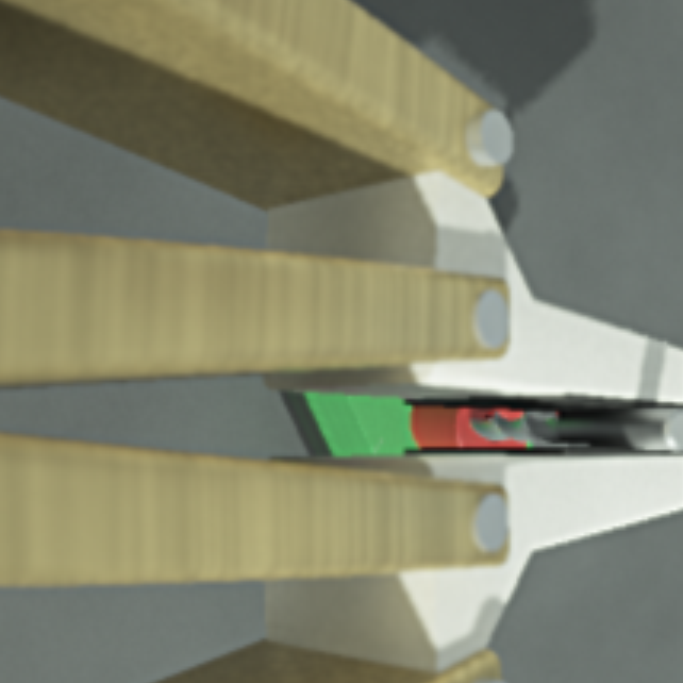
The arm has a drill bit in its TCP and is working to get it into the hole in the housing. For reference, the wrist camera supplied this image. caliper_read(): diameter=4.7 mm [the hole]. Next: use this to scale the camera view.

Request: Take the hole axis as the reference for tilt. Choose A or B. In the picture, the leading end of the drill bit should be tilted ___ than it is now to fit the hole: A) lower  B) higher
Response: B

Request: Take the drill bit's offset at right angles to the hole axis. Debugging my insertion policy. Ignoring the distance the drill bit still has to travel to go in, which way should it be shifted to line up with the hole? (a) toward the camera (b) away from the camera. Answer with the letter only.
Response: b

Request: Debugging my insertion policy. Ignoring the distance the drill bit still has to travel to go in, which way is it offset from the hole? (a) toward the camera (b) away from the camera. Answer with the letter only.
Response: a

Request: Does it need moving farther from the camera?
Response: Yes.

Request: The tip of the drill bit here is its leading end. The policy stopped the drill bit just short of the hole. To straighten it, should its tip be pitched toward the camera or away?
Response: Its tip should be pitched toward the camera.

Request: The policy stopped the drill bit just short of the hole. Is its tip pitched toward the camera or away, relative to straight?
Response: Its tip is pitched away from the camera.
